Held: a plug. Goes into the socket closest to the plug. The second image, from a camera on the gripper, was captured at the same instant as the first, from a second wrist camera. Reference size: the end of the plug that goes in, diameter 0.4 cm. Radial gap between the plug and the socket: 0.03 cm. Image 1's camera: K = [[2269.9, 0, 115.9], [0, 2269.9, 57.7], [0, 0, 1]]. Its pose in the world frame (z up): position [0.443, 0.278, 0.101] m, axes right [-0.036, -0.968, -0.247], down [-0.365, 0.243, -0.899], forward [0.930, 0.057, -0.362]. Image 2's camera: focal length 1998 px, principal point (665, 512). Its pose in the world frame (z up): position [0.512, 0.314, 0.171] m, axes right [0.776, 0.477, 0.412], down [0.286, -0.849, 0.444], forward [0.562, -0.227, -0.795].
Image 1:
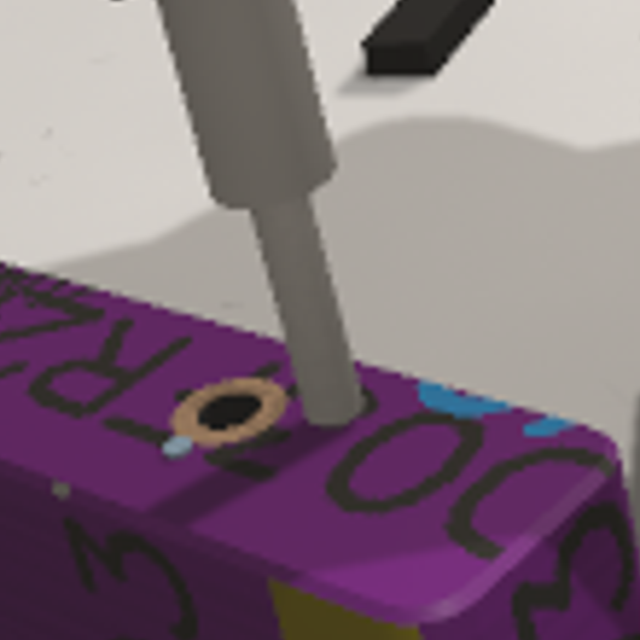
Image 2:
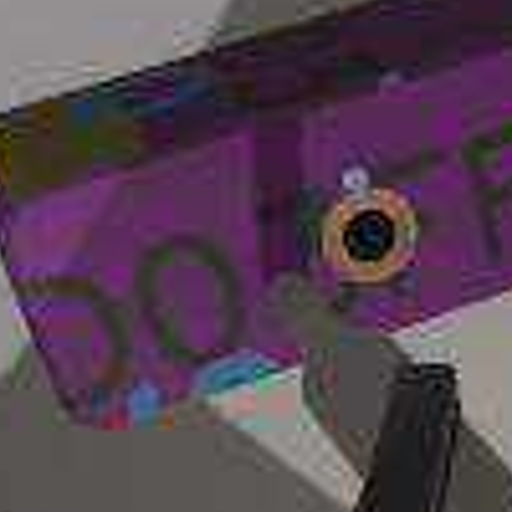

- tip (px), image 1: (336, 416)
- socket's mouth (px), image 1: (229, 411)
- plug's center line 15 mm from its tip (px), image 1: (284, 219)
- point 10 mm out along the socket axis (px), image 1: (195, 286)
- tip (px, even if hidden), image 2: (286, 293)
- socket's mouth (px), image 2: (369, 235)
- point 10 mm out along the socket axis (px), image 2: (407, 278)
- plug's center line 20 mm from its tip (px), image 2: (364, 389)
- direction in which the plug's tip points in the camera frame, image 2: [-0.43, -0.44, 0.79]
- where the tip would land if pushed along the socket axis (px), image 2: (286, 293)
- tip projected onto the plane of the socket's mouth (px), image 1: (337, 418)
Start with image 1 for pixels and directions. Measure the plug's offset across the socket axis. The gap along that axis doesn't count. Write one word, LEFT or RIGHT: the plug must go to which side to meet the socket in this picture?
LEFT
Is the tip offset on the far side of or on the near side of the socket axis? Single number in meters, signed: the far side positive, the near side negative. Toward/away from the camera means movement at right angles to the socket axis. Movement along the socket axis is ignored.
-0.0045
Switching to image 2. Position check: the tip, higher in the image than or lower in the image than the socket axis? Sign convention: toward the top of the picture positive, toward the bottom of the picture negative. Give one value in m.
-0.0038
